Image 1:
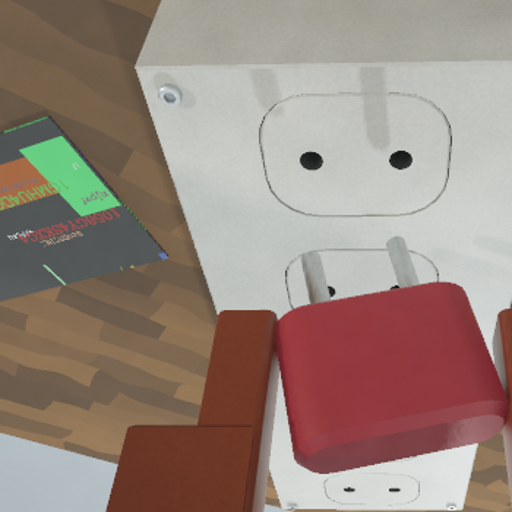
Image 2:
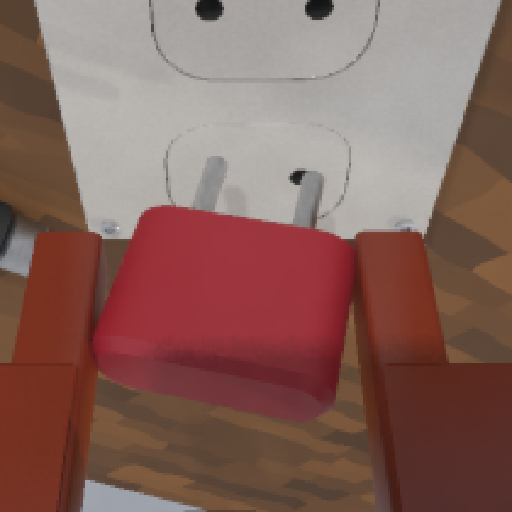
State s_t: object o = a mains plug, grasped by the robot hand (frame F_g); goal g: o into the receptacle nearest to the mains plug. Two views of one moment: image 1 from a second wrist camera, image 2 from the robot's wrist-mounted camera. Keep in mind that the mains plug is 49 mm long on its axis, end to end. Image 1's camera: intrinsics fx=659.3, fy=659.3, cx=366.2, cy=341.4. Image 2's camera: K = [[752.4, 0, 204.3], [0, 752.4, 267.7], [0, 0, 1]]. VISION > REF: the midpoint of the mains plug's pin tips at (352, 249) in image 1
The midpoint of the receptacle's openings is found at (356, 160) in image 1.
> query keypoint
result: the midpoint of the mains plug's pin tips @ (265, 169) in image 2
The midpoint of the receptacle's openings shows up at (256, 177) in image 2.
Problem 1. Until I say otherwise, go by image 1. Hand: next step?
Tilt the mains plug's tail end 12.9 degrees left, pivoting on its tip. Shift the mains plug 14.7 mm closer to the camera. Then slide it straight in.

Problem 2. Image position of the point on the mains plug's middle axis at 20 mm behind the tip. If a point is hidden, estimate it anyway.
(372, 319)

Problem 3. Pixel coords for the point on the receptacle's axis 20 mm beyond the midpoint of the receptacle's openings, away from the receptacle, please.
(353, 226)

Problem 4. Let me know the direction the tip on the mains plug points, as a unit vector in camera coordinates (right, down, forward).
[-0.21, -0.79, 0.57]

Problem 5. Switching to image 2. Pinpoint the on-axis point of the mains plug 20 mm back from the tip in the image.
(244, 247)

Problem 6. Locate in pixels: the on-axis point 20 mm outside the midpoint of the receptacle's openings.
(259, 249)

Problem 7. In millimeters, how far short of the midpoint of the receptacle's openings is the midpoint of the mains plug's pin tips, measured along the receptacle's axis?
11.7 mm

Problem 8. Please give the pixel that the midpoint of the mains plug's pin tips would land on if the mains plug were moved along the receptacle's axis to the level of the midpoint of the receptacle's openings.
(263, 127)

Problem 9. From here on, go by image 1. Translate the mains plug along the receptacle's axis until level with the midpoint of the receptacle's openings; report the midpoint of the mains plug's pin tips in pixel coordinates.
(354, 212)

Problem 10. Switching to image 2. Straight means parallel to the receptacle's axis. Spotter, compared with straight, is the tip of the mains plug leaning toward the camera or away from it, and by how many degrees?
Away from the camera, 1.6°

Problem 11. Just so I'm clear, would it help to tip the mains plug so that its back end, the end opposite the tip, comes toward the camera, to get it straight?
No
